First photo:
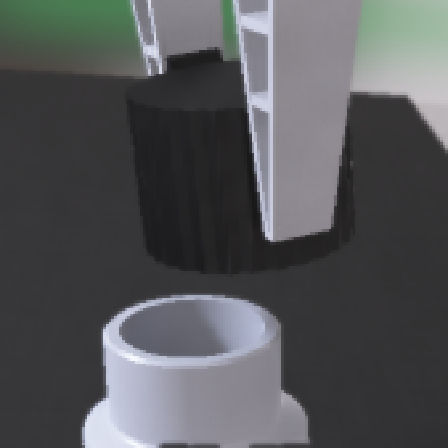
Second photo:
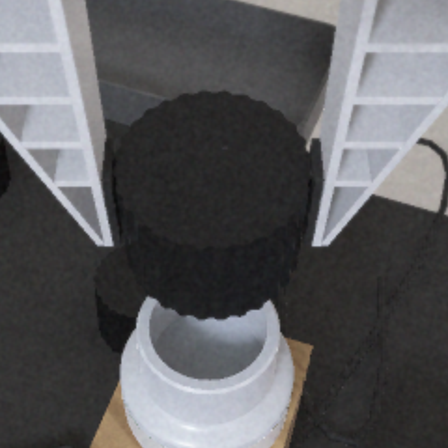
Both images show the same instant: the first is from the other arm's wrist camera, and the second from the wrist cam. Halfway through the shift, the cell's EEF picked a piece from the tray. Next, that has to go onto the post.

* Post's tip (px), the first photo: [192, 327]
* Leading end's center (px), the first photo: [250, 235]
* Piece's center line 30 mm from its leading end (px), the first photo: [236, 87]
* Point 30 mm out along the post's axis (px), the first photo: [187, 185]
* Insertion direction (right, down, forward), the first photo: [0.02, 0.91, 0.41]
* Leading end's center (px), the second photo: [212, 242]
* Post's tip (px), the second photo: [208, 326]
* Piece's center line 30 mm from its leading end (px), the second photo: [212, 167]
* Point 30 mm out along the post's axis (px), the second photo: [210, 257]
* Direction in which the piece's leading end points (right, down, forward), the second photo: [0.00, 0.57, 0.82]
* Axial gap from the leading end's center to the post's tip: 18.2 mm
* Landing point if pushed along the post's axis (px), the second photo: [211, 283]
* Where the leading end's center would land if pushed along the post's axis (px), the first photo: [251, 318]

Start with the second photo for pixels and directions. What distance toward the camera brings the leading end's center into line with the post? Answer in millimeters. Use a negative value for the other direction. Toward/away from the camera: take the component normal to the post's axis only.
12.7

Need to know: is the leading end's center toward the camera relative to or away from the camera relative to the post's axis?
Away

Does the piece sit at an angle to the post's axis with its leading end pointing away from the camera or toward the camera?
Away

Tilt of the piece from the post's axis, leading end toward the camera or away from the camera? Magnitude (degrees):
Away, 4°

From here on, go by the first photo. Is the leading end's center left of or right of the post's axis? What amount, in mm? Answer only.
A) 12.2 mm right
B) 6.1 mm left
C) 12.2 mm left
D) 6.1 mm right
A

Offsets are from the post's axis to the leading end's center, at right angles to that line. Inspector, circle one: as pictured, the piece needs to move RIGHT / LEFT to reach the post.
Left
